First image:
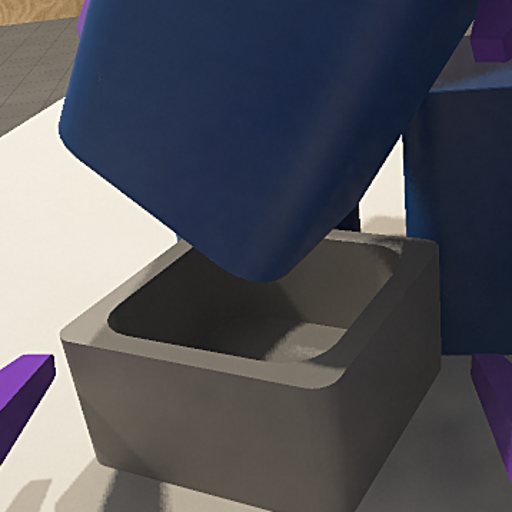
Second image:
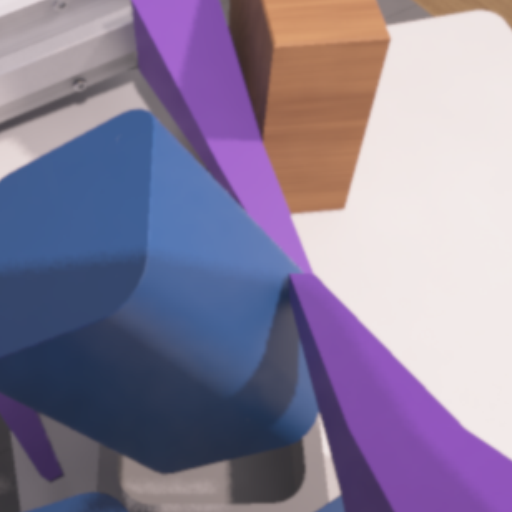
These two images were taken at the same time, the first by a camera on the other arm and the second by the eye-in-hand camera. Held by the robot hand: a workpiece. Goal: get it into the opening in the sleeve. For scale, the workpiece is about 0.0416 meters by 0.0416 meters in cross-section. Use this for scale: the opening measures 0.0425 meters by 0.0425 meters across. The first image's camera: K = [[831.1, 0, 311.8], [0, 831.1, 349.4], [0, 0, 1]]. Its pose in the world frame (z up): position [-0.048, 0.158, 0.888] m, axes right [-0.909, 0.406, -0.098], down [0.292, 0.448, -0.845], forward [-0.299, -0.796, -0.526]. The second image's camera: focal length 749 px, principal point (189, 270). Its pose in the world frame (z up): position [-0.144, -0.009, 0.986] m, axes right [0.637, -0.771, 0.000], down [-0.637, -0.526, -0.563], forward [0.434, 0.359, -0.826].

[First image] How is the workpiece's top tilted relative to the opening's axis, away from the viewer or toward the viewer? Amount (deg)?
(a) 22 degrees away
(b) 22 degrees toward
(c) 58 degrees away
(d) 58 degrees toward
b
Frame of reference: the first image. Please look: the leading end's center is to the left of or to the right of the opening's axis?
Left
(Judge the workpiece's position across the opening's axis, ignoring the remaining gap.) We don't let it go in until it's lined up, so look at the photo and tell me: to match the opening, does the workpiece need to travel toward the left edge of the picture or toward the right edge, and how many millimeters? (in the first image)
Toward the right edge, 2.6 mm
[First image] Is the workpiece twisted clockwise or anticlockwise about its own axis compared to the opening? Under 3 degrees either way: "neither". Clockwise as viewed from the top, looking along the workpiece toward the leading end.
neither
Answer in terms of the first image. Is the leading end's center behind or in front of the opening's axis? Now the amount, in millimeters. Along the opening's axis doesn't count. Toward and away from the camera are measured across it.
0.8 mm behind
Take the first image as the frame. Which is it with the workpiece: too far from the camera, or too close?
Too far from the camera, 0.8 mm.
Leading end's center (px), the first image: (223, 160)
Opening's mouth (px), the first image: (258, 286)
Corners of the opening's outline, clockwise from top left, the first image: (87, 328), (218, 226), (413, 248), (313, 370)
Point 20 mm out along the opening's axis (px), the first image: (242, 178)
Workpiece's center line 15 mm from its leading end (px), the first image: (256, 85)
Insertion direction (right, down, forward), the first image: [0.10, 0.84, 0.53]
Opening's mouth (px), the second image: (210, 414)
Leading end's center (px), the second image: (225, 366)
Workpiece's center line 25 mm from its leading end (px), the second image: (154, 313)
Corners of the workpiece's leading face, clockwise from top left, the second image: (149, 312), (305, 254), (324, 437), (141, 481)
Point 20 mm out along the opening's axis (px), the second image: (212, 376)
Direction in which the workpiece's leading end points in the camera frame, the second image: [0.56, 0.49, 0.67]
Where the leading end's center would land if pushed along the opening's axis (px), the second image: (221, 411)
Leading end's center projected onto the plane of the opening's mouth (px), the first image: (243, 286)
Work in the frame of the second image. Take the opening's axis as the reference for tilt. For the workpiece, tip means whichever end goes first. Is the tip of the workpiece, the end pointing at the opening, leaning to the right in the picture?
Yes
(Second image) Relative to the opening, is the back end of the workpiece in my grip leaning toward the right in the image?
No
